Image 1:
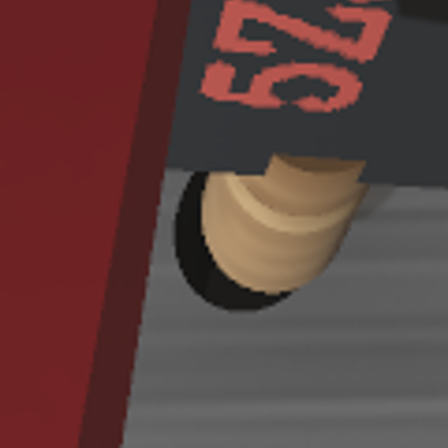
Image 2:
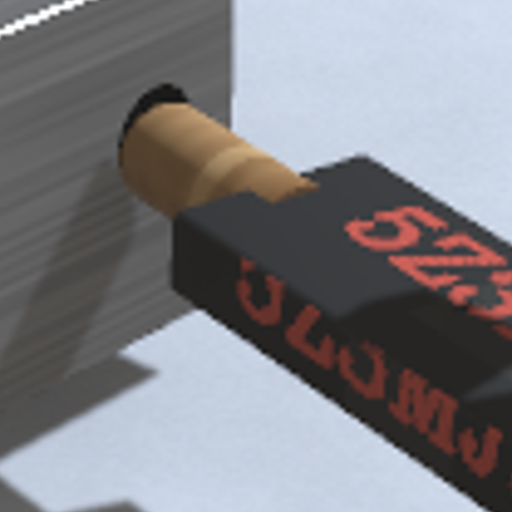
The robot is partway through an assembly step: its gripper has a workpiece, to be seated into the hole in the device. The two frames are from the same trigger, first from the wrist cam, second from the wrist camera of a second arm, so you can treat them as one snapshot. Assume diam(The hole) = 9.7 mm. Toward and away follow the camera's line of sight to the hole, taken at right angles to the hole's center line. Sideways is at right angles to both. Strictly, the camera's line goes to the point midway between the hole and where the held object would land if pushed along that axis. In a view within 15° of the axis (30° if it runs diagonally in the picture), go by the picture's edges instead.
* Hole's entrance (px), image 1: [252, 219]
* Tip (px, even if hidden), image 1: [275, 208]
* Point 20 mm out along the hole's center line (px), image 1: [216, 100]
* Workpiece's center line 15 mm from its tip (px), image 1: [314, 110]
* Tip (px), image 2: [160, 150]
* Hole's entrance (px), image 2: [155, 137]
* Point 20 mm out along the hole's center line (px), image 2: [334, 203]
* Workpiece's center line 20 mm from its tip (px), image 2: [301, 242]
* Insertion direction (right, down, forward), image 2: [-0.69, -0.35, 0.63]
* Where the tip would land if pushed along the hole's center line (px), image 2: [143, 143]
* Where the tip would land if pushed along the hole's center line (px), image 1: [278, 219]
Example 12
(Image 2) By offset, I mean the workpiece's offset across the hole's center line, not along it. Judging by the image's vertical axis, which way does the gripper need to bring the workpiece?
Up
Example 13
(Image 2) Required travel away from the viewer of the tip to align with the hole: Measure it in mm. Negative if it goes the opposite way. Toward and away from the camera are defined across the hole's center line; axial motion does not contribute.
1.4
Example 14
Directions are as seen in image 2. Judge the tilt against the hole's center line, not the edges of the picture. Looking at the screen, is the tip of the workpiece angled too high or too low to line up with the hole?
Too high
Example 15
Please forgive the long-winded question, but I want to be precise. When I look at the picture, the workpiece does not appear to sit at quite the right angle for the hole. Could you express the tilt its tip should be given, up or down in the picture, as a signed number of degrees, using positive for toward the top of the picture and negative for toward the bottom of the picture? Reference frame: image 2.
-9°
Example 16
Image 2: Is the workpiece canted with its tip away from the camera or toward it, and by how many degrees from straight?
Tip away from the camera, 10°
